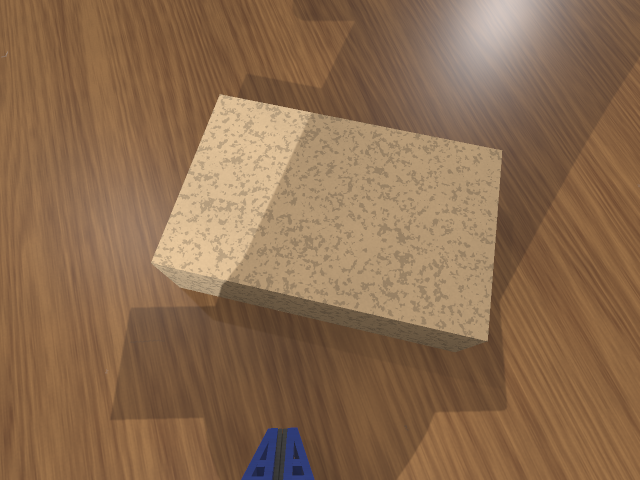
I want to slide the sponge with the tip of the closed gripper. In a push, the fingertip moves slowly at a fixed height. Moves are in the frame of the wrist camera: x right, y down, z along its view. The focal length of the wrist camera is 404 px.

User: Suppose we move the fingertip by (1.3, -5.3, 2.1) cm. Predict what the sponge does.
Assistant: It slides along with almost no turn.
